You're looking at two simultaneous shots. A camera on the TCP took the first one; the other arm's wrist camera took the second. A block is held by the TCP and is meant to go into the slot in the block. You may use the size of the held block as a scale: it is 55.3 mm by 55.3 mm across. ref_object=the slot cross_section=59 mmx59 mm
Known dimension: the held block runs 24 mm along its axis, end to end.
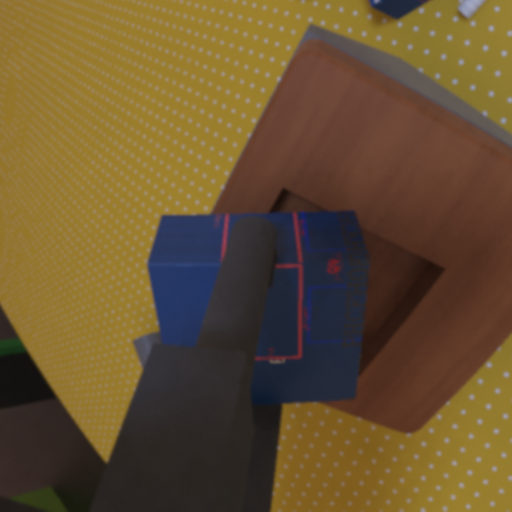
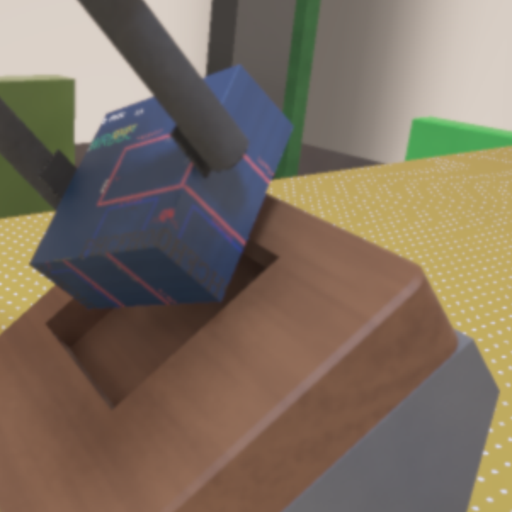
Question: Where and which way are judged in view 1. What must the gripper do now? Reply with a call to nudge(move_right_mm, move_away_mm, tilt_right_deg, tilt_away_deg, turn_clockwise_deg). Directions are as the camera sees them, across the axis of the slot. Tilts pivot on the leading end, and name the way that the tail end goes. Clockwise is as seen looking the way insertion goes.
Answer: nudge(19.6, 6.4, -9, -3, 28)
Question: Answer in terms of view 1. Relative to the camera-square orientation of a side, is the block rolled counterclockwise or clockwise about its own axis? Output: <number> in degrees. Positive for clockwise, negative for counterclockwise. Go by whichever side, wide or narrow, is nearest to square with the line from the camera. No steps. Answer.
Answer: -1
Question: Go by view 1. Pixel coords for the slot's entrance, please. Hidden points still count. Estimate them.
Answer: (321, 298)
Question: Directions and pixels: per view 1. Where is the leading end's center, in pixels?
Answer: (261, 288)
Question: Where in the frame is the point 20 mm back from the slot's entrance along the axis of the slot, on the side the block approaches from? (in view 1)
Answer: (318, 336)
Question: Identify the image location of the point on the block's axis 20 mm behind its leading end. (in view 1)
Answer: (261, 332)
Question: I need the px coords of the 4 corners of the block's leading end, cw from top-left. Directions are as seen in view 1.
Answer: (161, 214), (354, 209), (345, 346), (183, 350)
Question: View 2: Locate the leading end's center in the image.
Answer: (185, 223)
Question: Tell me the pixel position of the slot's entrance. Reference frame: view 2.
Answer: (150, 293)
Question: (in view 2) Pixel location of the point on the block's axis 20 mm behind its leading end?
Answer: (138, 180)
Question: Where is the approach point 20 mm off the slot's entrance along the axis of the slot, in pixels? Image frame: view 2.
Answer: (110, 246)
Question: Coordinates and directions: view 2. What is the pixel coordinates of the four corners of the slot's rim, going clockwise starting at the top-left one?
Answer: (44, 323), (181, 199), (280, 256), (111, 410)
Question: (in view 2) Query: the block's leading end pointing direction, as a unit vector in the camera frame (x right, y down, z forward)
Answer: [0.67, 0.50, 0.56]
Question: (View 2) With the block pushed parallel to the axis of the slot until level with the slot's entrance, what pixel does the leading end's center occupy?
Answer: (201, 245)
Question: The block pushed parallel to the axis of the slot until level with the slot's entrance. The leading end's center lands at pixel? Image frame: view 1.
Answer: (265, 273)
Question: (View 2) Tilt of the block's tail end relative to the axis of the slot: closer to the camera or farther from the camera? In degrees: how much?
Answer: Closer, 1 degree
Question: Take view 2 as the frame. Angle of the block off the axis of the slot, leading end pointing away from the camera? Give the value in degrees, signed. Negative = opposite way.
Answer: 1
